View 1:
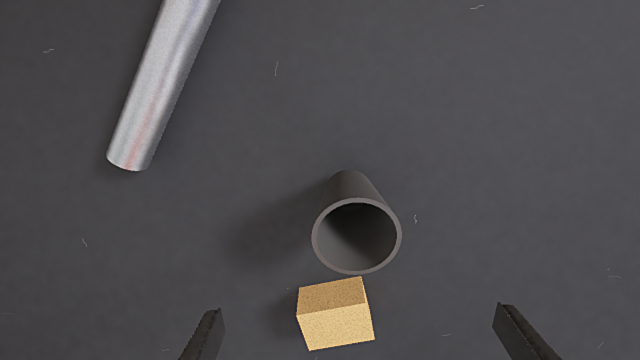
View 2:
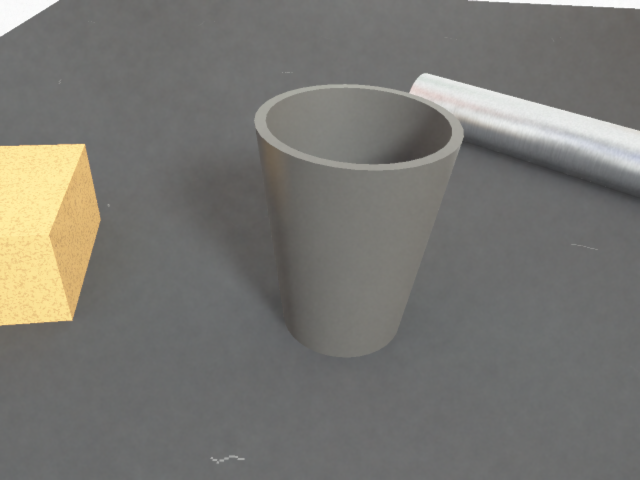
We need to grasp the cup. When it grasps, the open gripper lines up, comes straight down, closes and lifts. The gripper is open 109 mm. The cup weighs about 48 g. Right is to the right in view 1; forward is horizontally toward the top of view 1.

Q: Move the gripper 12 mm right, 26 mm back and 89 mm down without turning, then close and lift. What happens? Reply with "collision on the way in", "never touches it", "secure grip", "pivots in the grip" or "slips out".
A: never touches it

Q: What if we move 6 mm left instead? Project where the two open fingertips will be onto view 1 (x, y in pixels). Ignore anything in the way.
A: (208, 319) and (478, 314)

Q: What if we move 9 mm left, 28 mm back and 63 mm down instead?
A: (245, 272) and (418, 268)
